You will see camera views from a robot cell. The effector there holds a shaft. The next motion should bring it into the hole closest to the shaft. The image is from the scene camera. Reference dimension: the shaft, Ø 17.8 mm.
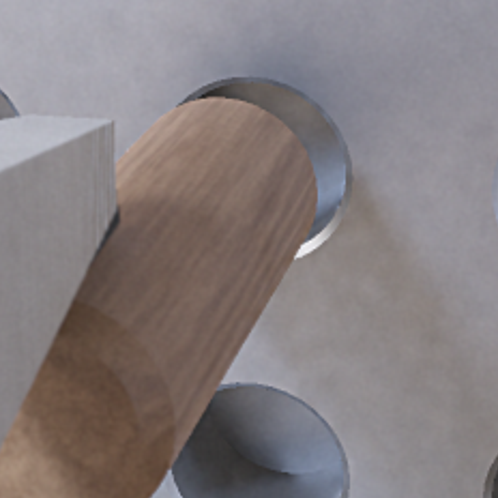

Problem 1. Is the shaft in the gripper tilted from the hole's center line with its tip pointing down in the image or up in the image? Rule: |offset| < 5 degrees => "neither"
neither
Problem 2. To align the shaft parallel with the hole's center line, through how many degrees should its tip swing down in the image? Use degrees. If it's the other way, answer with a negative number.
-3
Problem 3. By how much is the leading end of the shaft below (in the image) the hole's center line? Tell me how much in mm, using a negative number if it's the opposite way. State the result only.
-1.7
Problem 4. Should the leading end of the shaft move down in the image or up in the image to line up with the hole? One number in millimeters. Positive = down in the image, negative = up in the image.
1.7
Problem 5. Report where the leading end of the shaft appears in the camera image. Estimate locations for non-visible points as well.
[226, 183]
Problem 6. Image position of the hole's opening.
[252, 171]
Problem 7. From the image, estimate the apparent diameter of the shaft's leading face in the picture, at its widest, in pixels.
147
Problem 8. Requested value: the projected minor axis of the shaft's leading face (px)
135
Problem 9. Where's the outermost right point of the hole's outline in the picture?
[344, 183]
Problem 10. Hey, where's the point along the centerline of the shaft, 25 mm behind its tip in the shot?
[163, 266]
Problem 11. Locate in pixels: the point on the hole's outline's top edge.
[257, 84]
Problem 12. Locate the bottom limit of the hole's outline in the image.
[247, 256]
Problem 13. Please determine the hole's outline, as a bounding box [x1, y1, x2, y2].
[163, 84, 343, 257]
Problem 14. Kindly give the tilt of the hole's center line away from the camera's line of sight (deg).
22
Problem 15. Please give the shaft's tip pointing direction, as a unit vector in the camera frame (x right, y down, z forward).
[0.37, -0.23, 0.90]
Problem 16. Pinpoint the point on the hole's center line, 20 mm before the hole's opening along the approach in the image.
[207, 242]
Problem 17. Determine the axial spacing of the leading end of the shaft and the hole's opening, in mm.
8.7
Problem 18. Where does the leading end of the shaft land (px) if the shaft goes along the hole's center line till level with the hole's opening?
[245, 154]
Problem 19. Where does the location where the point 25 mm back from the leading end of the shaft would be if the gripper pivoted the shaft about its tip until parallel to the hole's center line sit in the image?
[164, 279]
